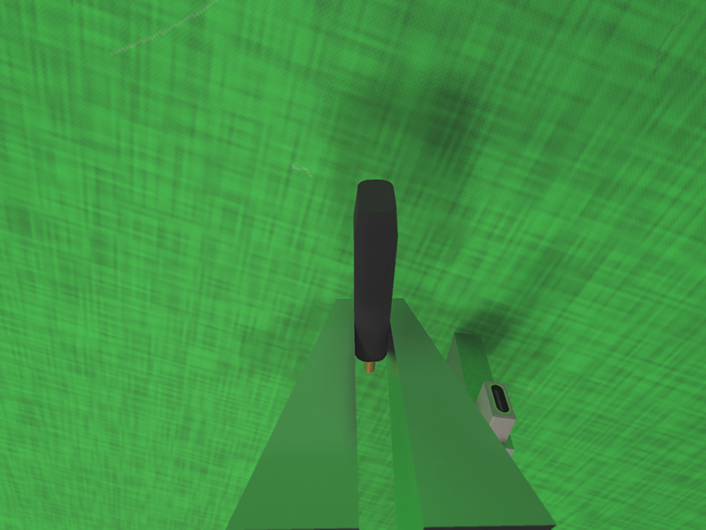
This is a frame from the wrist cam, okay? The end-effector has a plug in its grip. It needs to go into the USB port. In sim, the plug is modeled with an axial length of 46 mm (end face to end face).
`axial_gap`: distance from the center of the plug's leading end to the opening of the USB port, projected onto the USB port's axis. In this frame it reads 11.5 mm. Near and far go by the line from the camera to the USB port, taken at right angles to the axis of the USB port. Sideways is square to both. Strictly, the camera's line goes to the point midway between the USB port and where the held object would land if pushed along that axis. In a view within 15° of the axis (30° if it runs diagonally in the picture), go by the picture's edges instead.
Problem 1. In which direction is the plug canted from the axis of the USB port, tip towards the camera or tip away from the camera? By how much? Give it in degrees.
13 degrees away

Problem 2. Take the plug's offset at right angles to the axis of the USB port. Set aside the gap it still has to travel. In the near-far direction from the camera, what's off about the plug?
It's too near the camera.

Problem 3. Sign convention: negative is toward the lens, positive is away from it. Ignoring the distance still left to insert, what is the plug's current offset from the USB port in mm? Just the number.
-13.4

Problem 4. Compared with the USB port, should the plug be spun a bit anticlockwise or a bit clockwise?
clockwise

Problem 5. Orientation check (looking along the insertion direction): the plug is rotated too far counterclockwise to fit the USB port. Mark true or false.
True

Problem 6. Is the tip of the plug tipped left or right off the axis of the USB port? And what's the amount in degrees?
0 degrees

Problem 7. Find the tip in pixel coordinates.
(369, 358)

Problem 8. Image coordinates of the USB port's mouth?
(499, 398)

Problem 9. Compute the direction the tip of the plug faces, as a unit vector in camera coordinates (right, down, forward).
[0.00, 0.74, 0.68]

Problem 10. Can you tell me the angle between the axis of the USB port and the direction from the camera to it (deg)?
46

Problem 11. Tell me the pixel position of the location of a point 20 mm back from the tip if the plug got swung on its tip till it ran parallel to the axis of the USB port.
(378, 290)
